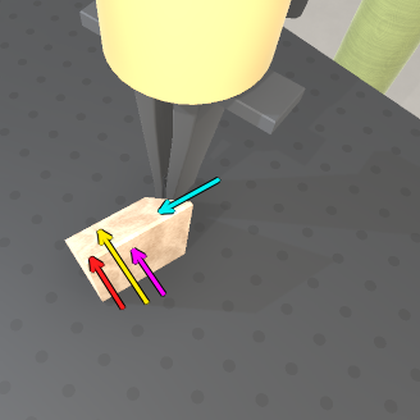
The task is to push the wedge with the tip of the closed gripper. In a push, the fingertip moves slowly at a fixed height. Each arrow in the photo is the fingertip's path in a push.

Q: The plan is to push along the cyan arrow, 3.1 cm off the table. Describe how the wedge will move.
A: It slides along with almost no turn.

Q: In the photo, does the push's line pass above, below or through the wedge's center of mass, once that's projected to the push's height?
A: Through it

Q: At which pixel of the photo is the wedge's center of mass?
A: (128, 242)

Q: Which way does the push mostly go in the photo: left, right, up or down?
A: left
